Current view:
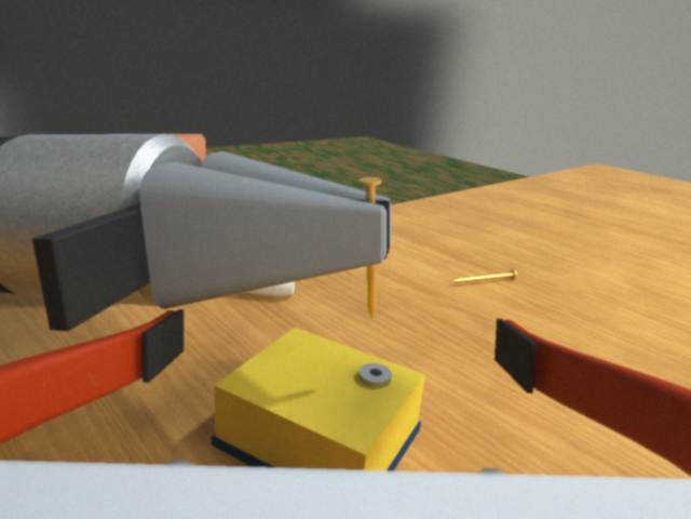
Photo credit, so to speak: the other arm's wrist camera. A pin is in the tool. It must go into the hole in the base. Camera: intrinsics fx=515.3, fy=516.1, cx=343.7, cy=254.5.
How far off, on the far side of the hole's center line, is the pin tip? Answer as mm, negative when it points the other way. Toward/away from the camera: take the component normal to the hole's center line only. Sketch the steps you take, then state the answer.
Lower end at (371, 319), hole at (375, 372)
Gap along the axis ≈ 21.2 mm
Pushed straight in, it lands at (366, 370)
Its miss has a component of 0.3 px farther from the camera
Scale that way ≈ 1.6 px/mm
Offset = 0.3 / 1.6 = 0.2 mm
Final answer: 0.2

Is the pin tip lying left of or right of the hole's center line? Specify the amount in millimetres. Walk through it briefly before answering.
Lower end at (371, 319), hole at (375, 372)
Gap along the axis ≈ 21.2 mm
Pushed straight in, it lands at (366, 370)
Its miss has a component of 9.4 px left
Scale that way ≈ 2.77 px/mm
Offset = 9.4 / 2.77 = 3.4 mm
Final answer: 3.4 mm left

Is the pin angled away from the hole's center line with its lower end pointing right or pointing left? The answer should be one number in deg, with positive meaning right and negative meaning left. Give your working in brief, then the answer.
Lower end at (371, 319)
30 mm back along its center line: (370, 238)
If it were straight, that would be at (380, 238)
The difference has a component of 9.6 px left
At about 3.08 px/mm, that's 9.6 / 3.08 = 3.1 mm
Its back end leans asin(3.1 / 30) = 6° that way, so its lower end points right
Final answer: 6

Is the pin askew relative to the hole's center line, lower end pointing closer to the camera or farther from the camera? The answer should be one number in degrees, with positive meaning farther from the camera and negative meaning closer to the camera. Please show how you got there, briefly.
Lower end at (371, 319)
30 mm back along its center line: (370, 238)
If it were straight, that would be at (380, 238)
The difference has a component of 0.7 px closer to the camera
At about 1.04 px/mm, that's 0.7 / 1.04 = 0.7 mm
Its back end leans asin(0.7 / 30) = 1° that way, so its lower end points farther from the camera
Final answer: 1
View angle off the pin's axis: 60 degrees
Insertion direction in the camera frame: [-0.07, 0.93, 0.37]
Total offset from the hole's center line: 3.4 mm
